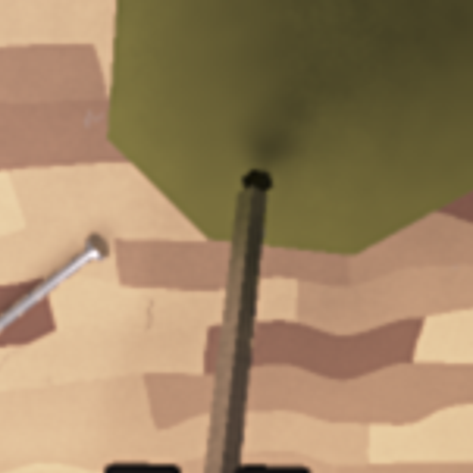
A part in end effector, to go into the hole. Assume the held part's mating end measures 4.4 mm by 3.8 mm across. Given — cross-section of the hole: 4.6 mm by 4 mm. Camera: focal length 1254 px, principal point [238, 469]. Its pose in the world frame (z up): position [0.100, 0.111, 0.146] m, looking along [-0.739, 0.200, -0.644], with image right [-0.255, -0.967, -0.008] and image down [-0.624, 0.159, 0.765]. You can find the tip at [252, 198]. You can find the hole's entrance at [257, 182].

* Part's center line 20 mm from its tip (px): [240, 310]
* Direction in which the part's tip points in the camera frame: [0.08, -0.79, 0.61]
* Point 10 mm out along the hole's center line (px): [257, 230]
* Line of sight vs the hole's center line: 37°
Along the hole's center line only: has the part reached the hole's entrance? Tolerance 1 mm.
No
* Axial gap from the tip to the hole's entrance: 7 mm
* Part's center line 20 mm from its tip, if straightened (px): [252, 305]
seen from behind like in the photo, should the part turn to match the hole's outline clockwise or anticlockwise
anticlockwise
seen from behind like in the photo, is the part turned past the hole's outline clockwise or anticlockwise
clockwise
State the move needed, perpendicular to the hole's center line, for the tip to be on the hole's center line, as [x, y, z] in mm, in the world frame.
[-2.6, 0.0, 0.0]
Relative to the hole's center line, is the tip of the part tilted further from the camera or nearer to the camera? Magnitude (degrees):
3° nearer
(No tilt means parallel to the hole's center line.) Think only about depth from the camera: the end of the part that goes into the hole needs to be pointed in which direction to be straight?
Away from the camera
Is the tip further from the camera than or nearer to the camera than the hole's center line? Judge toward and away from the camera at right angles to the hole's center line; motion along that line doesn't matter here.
Nearer
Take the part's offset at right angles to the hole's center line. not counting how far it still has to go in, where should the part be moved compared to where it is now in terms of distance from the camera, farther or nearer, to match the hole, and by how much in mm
farther, 3 mm
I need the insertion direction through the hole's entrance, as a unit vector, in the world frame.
[0.00, 0.00, -1.00]
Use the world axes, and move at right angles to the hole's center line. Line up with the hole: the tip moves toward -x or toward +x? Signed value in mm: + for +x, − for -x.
-3
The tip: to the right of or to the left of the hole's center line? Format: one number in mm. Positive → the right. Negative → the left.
-1
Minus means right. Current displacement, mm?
1 mm
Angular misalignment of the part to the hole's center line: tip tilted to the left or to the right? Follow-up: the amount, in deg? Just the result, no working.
4° right
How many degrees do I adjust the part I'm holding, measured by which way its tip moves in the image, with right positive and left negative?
-4°
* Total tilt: 5°
